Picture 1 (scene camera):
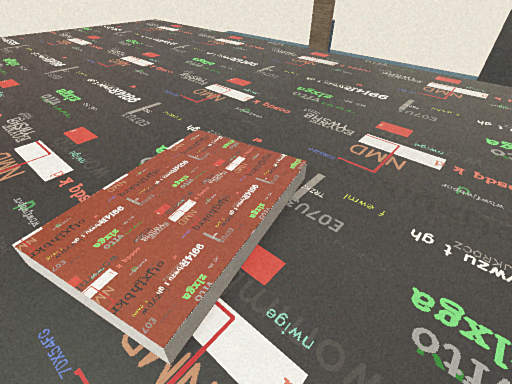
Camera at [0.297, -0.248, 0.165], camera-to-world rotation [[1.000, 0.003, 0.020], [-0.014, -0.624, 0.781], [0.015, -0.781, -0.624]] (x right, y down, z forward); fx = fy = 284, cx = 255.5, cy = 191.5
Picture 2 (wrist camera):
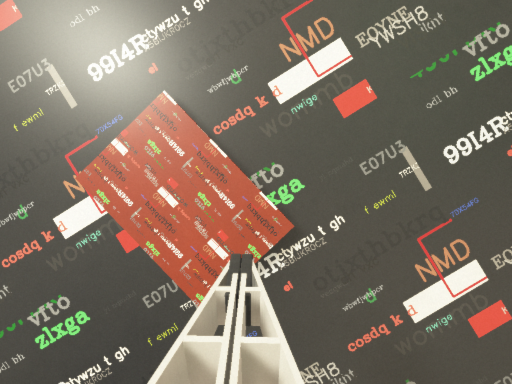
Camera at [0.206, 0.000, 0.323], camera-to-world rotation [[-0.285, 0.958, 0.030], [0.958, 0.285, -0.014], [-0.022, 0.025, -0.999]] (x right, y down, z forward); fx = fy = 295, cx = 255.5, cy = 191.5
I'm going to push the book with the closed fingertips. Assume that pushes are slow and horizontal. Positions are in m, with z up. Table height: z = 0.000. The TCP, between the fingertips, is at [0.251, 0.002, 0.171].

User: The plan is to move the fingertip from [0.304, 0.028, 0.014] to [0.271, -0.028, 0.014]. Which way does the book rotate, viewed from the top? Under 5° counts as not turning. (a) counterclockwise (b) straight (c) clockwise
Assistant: b
